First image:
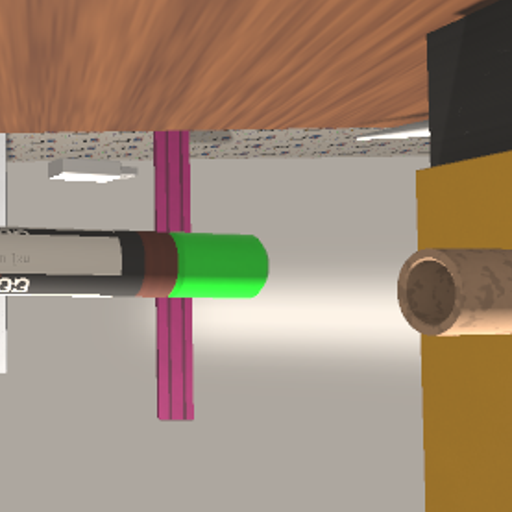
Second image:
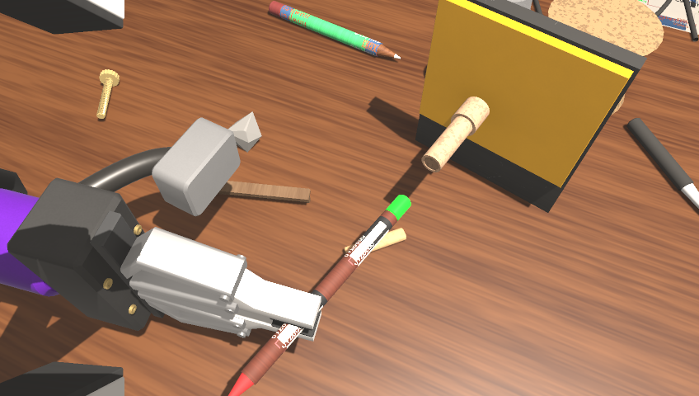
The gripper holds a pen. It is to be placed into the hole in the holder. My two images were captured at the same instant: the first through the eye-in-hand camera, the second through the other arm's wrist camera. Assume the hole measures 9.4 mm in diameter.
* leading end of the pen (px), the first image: [255, 266]
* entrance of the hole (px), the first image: [428, 292]
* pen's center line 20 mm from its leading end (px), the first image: [119, 263]
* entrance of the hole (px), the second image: [431, 163]
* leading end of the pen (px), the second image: [405, 199]
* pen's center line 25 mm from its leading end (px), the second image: [377, 230]
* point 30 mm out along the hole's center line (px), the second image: [401, 199]
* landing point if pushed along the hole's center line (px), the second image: [431, 168]
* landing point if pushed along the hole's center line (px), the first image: [424, 266]
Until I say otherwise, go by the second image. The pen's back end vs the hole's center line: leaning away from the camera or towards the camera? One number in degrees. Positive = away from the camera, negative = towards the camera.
2
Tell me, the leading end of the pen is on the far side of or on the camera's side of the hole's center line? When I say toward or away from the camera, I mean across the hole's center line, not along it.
far side
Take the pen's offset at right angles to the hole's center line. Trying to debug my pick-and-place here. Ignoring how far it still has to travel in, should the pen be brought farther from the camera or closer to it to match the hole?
Closer
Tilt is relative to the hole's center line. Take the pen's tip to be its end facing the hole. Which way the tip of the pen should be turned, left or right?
It should be turned to the left.
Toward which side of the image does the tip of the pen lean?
Right
